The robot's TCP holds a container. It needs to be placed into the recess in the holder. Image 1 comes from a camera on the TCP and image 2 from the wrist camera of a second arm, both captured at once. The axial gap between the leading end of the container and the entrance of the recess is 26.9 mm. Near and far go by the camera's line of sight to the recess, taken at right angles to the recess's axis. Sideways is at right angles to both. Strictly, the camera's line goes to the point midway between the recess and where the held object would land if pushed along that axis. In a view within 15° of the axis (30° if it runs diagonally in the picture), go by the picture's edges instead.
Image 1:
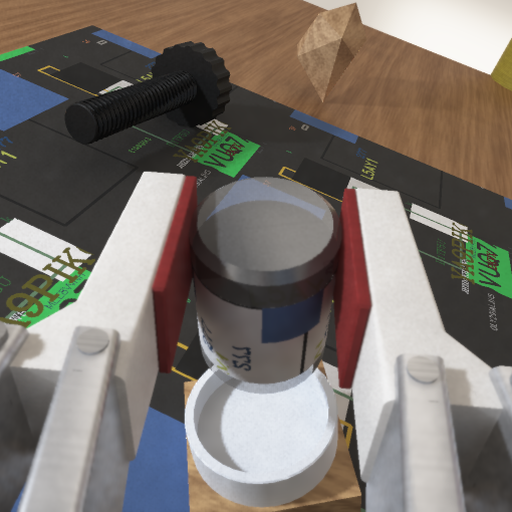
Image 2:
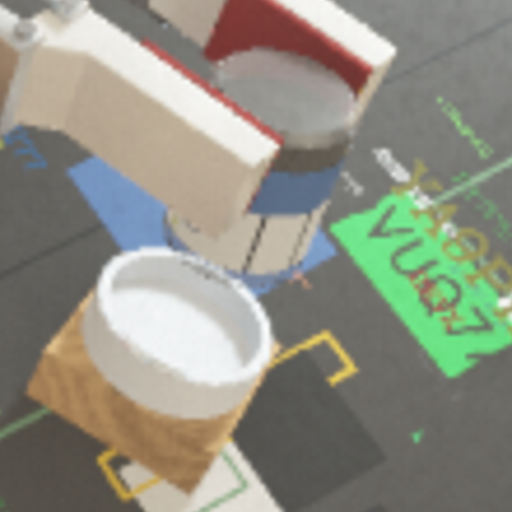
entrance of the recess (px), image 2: x=186, y=313
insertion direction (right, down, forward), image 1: [0.08, 0.79, 0.60]
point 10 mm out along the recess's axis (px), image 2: x=201, y=284
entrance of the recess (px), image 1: x=260, y=408
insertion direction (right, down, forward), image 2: [-0.24, 0.71, 0.66]
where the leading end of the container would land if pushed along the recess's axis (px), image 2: x=186, y=322

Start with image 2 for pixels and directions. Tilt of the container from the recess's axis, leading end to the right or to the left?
right
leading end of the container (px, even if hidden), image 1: x=262, y=341
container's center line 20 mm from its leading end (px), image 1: x=263, y=293
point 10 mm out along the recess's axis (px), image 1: x=257, y=386

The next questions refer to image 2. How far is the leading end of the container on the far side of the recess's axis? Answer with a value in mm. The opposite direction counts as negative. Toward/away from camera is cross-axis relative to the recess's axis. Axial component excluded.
-3
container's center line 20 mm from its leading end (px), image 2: x=254, y=178
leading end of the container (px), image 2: x=230, y=243
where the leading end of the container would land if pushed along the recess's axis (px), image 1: x=269, y=402
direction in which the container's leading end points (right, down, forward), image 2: [-0.11, 0.73, 0.68]

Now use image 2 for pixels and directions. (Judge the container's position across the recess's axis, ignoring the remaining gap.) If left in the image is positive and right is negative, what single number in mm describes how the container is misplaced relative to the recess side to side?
-1 mm
